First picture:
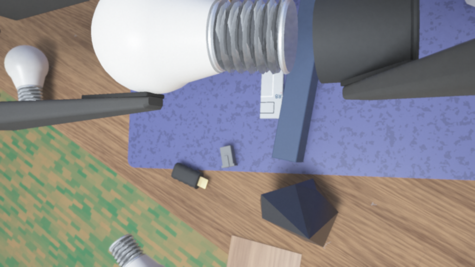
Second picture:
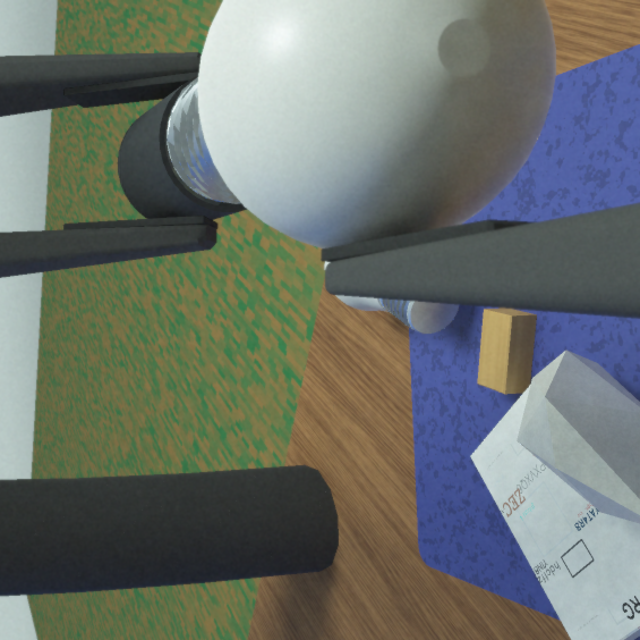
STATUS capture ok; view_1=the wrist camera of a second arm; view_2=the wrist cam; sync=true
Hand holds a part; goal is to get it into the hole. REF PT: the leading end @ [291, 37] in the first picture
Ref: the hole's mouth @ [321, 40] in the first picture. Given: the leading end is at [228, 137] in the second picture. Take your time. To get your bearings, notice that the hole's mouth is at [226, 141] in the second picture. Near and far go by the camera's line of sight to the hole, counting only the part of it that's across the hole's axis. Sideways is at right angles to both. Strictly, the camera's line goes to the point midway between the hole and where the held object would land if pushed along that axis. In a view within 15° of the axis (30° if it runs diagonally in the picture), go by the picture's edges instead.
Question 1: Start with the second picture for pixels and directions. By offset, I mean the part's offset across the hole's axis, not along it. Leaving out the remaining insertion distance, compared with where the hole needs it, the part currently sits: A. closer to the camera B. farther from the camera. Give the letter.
A
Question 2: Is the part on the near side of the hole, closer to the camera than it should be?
Yes
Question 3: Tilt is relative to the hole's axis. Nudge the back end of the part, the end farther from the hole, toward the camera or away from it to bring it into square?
Away from it
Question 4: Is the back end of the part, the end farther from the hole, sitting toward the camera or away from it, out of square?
Toward the camera
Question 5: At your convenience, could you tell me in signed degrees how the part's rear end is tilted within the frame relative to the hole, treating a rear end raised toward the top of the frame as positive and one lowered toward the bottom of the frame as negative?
-2°
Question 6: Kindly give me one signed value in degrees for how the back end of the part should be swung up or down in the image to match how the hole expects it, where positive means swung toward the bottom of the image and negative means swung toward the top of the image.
-2°
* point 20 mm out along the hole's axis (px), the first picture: [265, 46]
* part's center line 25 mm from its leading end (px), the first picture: [223, 36]
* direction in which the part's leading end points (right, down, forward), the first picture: [0.94, 0.09, -0.32]
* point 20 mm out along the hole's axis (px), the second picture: [271, 118]
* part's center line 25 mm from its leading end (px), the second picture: [279, 118]
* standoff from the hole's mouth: 0.94 cm
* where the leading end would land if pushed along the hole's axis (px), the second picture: [209, 147]
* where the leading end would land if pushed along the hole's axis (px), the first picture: [319, 34]
